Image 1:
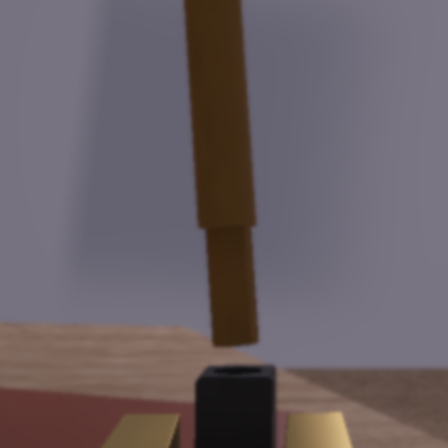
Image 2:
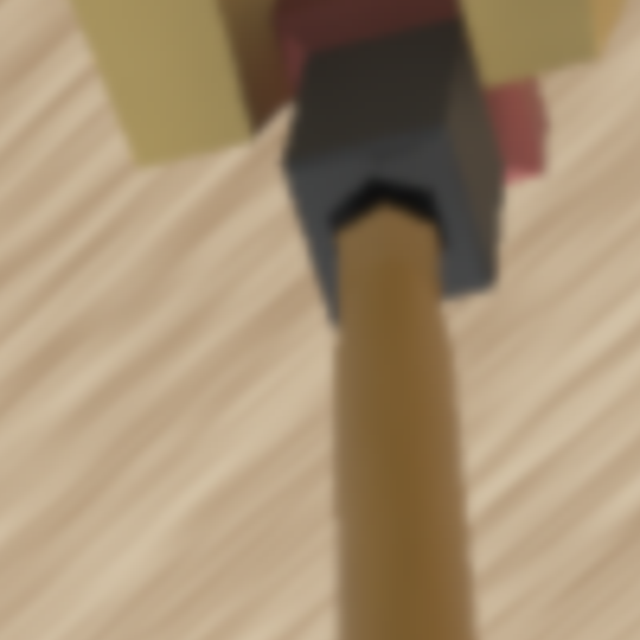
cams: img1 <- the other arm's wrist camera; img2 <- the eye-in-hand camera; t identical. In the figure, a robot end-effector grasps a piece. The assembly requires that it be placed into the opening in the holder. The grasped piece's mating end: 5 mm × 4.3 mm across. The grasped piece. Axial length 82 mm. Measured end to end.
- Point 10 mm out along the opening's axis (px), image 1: [238, 273]
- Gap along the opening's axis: 0.3 cm
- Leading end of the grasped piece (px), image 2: [387, 254]

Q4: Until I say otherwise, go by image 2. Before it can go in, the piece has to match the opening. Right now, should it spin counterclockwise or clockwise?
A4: counterclockwise

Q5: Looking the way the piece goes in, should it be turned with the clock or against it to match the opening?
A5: Against it
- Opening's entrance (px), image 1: [237, 370]
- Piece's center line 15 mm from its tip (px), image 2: [396, 425]

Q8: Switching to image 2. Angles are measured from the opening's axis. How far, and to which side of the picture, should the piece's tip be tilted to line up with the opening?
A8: 5° to the right

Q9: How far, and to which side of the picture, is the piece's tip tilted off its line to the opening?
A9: 5° to the left
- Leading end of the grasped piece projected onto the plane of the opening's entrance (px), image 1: [235, 370]
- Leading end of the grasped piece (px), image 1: [236, 345]
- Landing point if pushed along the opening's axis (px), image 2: [391, 229]

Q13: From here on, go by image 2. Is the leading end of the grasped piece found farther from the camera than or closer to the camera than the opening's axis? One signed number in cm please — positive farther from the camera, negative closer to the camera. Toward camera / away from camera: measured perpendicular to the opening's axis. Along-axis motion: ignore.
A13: 0.0
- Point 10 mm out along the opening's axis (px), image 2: [372, 333]
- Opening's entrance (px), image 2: [388, 231]

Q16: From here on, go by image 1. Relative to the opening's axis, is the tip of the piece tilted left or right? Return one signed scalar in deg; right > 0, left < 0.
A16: 4

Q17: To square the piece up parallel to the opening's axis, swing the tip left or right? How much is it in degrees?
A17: 4° left

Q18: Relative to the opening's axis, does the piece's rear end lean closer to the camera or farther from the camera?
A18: Farther

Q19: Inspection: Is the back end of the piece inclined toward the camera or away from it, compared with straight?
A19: The back end is inclined 3° away from the camera.
